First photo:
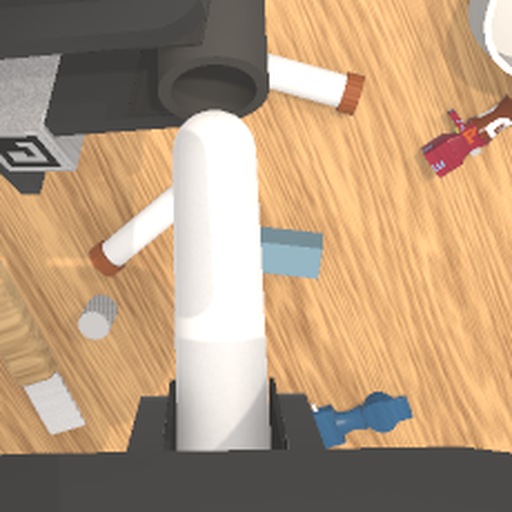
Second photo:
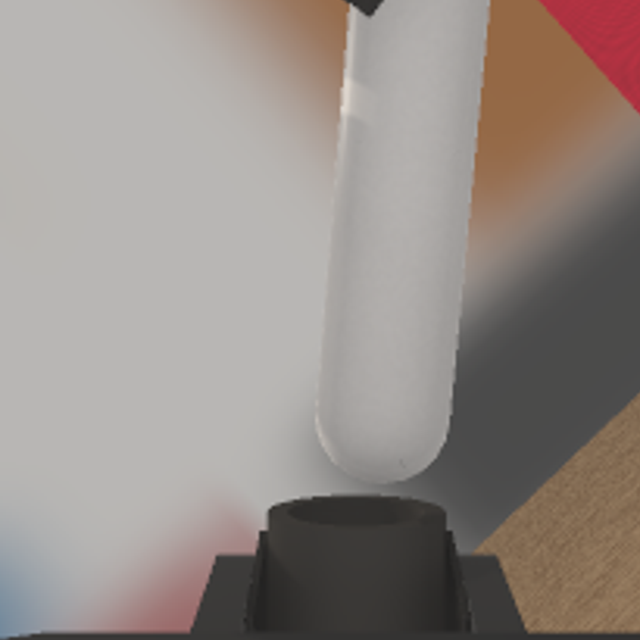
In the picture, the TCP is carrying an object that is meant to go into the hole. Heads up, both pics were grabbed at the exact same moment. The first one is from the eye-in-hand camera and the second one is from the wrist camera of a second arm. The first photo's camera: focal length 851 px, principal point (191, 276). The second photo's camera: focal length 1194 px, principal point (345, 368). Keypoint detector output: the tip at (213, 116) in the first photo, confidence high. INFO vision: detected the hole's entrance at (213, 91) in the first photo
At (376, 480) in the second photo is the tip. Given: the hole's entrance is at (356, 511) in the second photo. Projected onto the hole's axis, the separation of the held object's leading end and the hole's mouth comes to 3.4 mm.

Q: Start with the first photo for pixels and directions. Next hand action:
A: Swing the object's rear end 5° towards the camera, pivoting on its tip. Move the object 2.3 mm towards the camera. Then push it straight in.
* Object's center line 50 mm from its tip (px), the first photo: (222, 407)
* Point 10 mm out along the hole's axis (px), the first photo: (215, 141)
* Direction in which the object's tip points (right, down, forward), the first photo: [-0.02, -0.95, 0.32]
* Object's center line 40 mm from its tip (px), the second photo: (411, 95)
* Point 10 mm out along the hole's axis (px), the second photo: (356, 417)
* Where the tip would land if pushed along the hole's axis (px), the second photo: (376, 512)
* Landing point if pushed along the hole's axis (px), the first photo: (212, 99)
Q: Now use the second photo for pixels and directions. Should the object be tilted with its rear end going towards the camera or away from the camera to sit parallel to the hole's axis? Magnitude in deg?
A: Away, 1°
